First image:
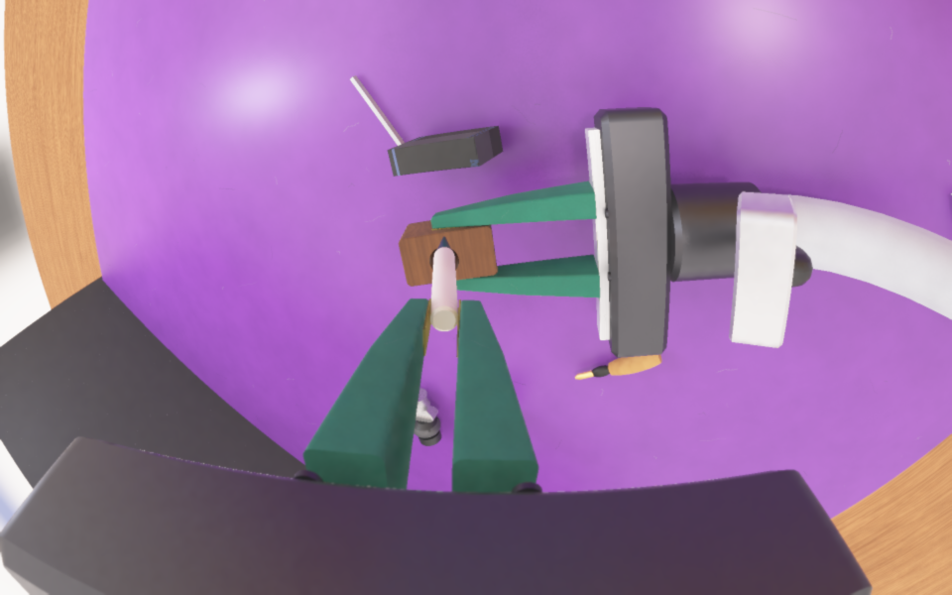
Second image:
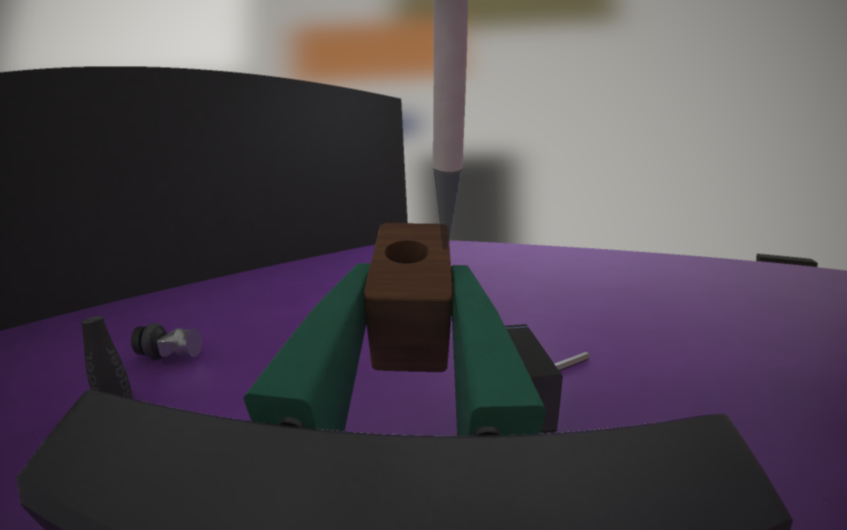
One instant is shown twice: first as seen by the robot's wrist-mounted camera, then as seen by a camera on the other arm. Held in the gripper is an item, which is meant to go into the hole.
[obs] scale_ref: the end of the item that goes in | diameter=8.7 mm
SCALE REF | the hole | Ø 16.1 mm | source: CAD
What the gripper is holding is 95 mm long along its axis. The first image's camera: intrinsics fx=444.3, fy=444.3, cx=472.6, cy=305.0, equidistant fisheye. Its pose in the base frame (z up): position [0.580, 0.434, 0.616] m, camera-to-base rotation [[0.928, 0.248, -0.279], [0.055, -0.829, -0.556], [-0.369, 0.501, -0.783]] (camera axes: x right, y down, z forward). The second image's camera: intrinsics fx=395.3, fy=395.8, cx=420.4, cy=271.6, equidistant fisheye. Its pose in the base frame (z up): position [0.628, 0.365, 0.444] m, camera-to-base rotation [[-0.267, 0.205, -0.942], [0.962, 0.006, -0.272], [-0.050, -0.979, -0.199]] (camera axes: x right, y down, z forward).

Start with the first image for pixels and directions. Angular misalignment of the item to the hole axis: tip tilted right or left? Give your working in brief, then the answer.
Tip at [444, 237]
50 mm back along its center line: [444, 271]
If it were straight, that would be at [437, 271]
The difference has a component of 6.5 px right
At about 2.41 px/mm, that's 6.5 / 2.41 = 2.7 mm
Its rear end leans asin(2.7 / 50) = 3° that way, so its tip points left
Final answer: Left
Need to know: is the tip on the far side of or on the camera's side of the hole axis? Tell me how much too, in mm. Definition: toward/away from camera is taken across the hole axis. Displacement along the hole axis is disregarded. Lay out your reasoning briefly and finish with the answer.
The first image: tip at [444, 237], hole at [444, 261]
The second image: tip at [444, 248], hole at [406, 251]
Let g be the gap along the axis, d the offset away from the first image's camera, and s the offset to the right in the first image
s ≈ -2.1 mm
In the first image it looks -11.9 mm out along the axis: 0.34 g + 0.94 d + 0.01 s = -11.9
In the second image it looks 0.8 mm out along the axis: 0.85 g + 0.21 d - 0.48 s = 0.8
Solving: g = 3.2 mm, d = -13.8 mm
Final answer: Camera's side, 13.8 mm
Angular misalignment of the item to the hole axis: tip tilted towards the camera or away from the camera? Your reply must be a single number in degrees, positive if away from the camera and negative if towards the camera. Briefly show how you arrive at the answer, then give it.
If it were straight, the item would be seen about 17° from end-on
It's seen about 16° from end-on
Its rear end leans 17 - 16 = 1° towards the camera, so its tip points away from the camera
Final answer: +1
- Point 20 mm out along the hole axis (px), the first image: [441, 274]
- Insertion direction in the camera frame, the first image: [0.00, -0.42, 0.91]
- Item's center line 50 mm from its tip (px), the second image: [449, 107]
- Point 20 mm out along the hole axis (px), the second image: [405, 200]
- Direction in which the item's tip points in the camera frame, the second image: [0.00, 0.79, 0.61]
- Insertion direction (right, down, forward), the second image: [0.00, 0.83, 0.56]
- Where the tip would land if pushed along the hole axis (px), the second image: [444, 256]
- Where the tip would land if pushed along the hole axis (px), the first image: [444, 236]
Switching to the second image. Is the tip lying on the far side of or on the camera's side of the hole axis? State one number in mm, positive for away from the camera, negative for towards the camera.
-2.8
